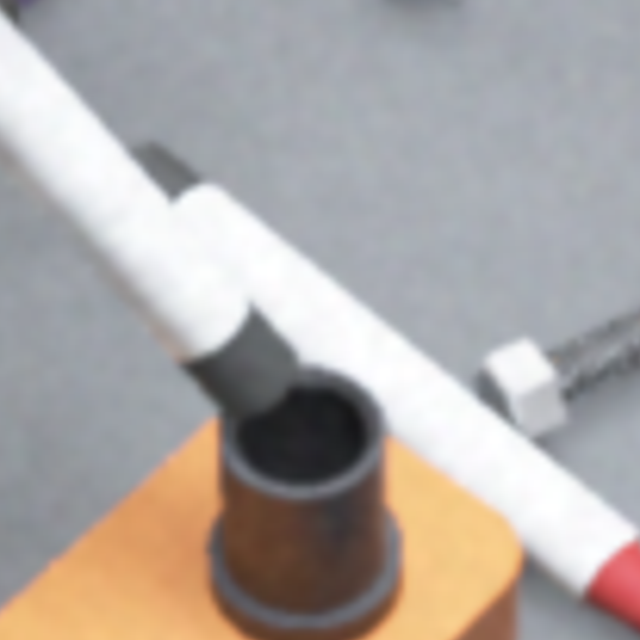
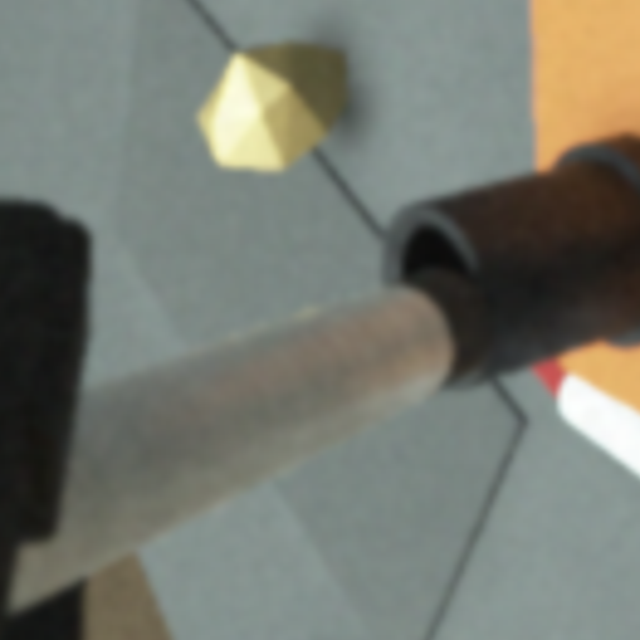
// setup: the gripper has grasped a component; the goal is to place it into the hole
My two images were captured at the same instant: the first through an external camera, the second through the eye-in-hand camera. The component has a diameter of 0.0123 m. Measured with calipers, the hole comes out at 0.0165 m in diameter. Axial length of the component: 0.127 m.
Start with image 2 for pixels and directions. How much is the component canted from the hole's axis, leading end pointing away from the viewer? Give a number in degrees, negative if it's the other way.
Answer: 35
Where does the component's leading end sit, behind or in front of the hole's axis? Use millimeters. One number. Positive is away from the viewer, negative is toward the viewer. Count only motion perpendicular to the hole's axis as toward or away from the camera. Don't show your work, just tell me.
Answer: -6
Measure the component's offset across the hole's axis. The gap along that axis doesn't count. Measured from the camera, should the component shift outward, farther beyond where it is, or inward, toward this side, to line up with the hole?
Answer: Outward
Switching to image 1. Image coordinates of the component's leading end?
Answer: [263, 386]
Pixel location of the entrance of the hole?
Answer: [302, 427]
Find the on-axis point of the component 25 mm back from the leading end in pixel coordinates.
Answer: [148, 257]
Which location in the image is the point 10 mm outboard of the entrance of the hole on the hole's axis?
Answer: [300, 378]
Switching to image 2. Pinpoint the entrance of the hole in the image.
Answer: [431, 298]
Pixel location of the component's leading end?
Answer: [442, 325]
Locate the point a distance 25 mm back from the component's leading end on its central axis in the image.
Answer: [340, 368]
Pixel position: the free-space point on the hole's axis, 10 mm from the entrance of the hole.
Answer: [356, 321]
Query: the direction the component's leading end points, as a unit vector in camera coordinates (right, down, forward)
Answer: [0.52, -0.20, 0.83]
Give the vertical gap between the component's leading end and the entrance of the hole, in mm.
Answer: 3 mm
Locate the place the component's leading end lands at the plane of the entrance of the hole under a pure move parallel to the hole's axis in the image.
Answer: [465, 317]
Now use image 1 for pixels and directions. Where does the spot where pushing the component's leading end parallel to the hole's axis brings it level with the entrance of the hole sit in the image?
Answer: [264, 401]
